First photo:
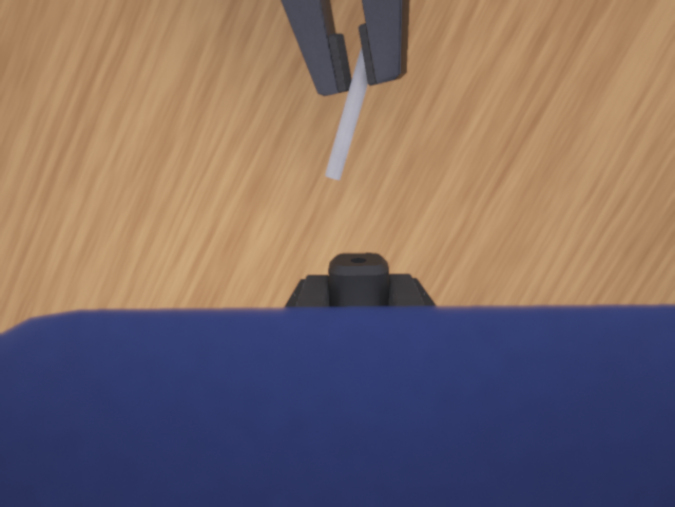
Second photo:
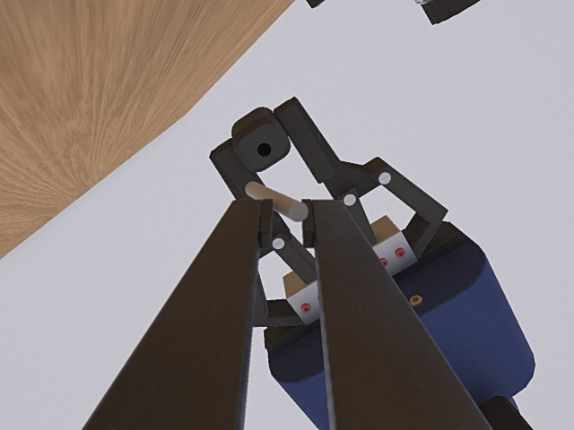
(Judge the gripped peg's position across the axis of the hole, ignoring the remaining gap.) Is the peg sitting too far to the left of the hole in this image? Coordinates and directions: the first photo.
Yes

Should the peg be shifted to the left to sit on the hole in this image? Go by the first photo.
No

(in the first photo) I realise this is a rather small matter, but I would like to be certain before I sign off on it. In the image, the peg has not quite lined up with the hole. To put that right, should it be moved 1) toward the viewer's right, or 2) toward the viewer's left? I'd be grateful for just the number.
1

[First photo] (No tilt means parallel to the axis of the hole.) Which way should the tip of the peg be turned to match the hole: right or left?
Right

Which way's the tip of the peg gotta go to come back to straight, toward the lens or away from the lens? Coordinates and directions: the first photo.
Away

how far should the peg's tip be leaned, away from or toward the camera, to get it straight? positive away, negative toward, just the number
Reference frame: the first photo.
+3°
